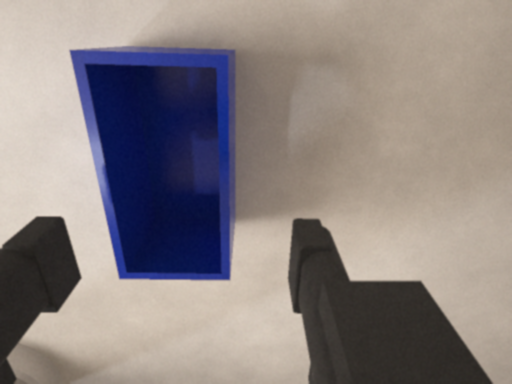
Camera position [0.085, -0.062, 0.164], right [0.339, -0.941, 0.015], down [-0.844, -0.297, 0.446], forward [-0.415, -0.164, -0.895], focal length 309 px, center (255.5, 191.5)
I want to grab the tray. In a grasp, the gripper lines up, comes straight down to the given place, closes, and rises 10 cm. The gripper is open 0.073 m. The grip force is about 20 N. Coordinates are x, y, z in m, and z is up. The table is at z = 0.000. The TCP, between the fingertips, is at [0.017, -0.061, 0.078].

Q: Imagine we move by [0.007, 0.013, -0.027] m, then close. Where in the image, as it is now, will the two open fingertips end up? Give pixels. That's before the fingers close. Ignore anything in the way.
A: [76, 184] and [258, 186]

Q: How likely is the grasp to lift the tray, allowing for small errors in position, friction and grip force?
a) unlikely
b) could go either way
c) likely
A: b
